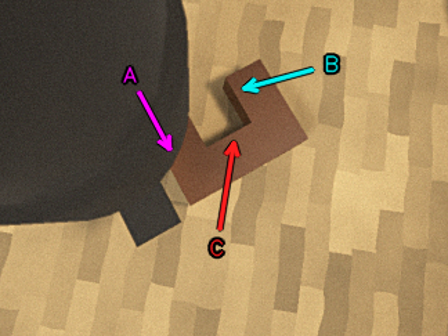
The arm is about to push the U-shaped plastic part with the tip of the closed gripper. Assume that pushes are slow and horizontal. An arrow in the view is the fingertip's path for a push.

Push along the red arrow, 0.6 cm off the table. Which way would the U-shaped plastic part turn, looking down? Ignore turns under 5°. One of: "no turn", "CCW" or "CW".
no turn
